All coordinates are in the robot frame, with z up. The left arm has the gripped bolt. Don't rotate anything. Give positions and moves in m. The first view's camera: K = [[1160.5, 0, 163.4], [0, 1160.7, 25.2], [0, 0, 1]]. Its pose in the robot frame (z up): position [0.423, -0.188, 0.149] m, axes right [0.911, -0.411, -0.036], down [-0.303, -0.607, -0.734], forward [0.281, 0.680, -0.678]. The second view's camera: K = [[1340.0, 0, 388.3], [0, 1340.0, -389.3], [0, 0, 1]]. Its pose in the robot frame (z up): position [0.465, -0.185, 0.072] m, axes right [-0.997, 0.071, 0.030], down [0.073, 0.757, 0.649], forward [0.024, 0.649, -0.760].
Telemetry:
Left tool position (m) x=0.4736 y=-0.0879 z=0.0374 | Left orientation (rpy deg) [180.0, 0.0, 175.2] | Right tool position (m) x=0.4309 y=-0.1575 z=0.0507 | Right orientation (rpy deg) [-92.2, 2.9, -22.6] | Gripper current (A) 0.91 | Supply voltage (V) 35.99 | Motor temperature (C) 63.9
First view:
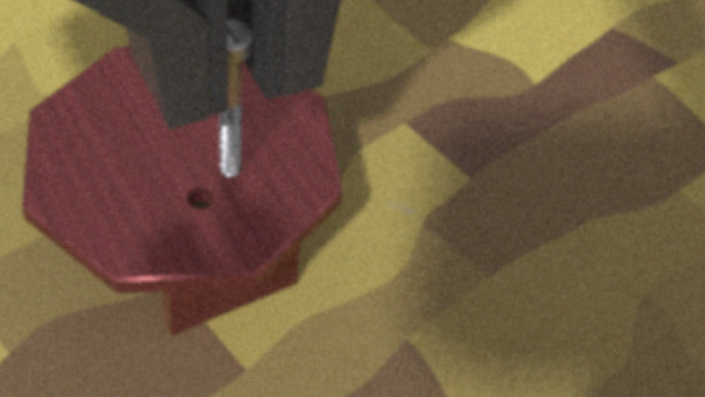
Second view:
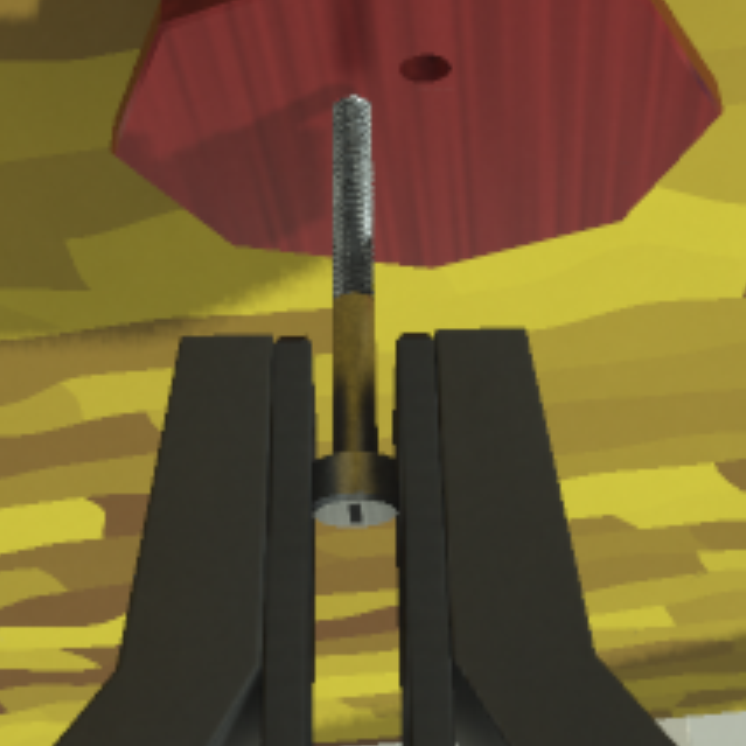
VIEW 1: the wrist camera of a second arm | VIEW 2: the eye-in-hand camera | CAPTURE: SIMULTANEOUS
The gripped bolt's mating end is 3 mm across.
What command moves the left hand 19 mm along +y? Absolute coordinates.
x=0.4736 y=-0.0689 z=0.0374
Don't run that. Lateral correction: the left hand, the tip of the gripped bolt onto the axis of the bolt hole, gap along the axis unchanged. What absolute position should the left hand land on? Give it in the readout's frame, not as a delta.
x=0.4678 y=-0.0897 z=0.0374
